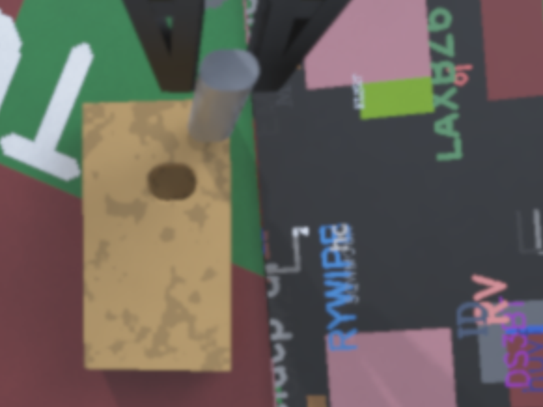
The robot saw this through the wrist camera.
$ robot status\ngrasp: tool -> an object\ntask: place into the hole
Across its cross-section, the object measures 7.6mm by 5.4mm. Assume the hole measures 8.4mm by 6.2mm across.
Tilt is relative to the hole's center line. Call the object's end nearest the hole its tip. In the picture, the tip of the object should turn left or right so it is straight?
right
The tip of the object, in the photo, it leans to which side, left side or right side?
left
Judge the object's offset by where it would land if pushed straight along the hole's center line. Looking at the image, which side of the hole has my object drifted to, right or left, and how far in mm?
Right, 6.6 mm
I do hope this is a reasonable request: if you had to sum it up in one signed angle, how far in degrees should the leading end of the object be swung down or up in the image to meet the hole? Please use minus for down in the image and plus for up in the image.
+6°
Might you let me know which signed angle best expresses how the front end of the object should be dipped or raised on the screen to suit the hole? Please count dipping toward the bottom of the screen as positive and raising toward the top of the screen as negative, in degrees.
-6°
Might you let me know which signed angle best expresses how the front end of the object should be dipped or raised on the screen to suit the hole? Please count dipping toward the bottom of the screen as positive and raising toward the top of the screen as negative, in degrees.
-6°
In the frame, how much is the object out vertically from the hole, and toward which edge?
9.1 mm, toward the top edge
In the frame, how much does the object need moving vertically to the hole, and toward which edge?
9.1 mm, toward the bottom edge
